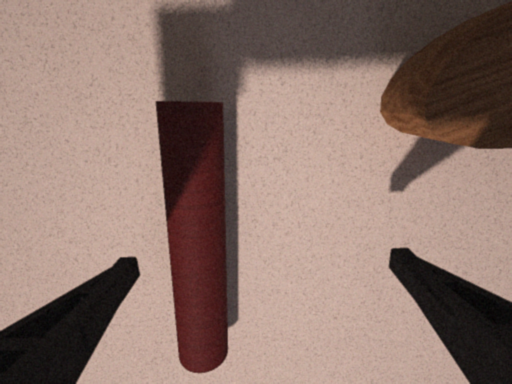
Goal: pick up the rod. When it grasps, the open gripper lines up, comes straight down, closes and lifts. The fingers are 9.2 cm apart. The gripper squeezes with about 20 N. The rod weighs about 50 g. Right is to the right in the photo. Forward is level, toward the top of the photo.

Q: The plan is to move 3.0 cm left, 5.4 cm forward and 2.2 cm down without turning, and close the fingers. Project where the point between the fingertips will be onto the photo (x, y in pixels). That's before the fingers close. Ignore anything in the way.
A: [185, 108]

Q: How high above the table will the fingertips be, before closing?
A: 0.8 cm

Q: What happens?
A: It's held firmly, and lifts cleanly.

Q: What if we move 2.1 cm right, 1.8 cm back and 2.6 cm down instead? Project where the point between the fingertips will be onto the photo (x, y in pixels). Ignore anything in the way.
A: [305, 266]

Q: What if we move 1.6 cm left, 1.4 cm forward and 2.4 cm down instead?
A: [224, 203]
